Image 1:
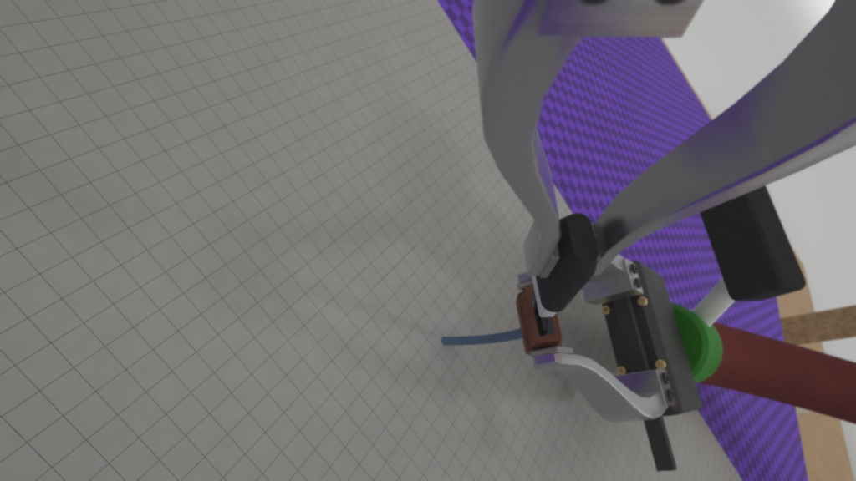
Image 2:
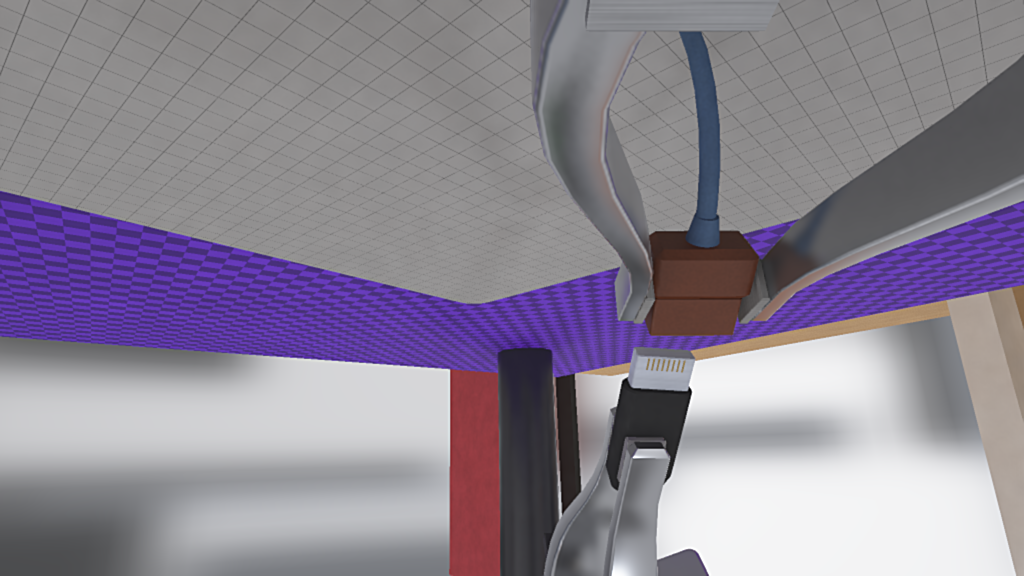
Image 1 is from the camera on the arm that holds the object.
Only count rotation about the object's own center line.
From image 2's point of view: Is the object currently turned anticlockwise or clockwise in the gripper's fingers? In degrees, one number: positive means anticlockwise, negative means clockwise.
-3
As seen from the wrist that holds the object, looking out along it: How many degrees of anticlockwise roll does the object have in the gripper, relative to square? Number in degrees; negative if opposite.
3
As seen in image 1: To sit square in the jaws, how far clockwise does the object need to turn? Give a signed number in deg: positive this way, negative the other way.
3
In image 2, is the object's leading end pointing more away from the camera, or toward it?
Toward
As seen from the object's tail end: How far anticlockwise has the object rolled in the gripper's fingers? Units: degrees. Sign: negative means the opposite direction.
3
